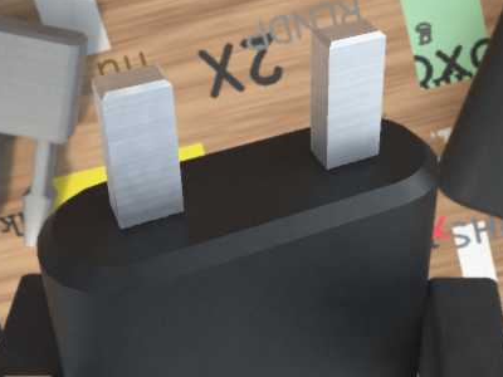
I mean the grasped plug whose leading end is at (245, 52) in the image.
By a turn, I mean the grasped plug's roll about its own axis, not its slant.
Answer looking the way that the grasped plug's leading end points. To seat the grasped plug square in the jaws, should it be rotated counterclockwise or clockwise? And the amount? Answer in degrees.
Counterclockwise, 26 deg
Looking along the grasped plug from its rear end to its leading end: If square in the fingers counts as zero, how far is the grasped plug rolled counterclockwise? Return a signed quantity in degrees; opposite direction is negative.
-26
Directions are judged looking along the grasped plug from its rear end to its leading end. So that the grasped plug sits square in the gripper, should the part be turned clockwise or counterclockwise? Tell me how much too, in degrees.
Counterclockwise, 26 deg
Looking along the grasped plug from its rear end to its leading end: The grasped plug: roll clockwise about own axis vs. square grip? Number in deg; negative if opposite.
26
